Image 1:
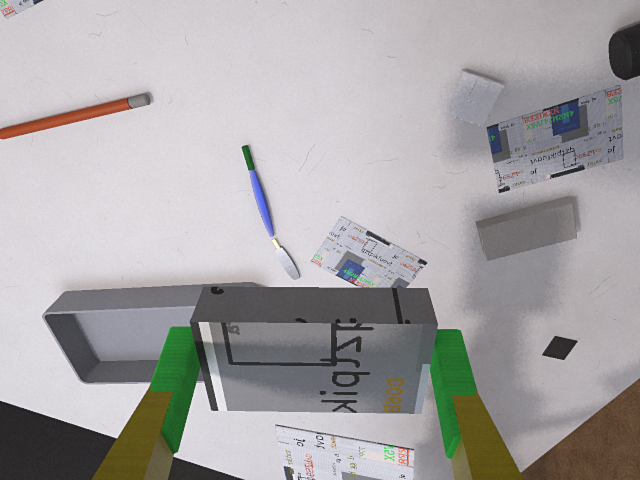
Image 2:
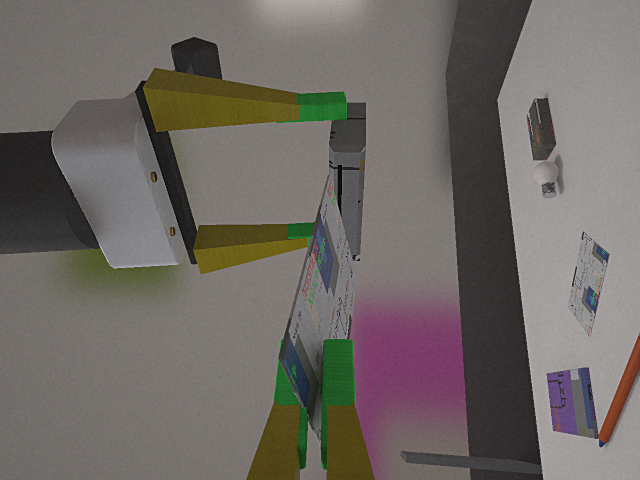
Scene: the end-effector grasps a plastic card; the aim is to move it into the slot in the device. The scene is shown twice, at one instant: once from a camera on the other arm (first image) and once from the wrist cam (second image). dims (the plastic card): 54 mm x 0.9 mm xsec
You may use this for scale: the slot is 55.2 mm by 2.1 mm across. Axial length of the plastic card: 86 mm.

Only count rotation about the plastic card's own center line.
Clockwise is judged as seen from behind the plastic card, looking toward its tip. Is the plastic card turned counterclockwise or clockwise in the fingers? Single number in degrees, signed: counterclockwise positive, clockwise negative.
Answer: 13
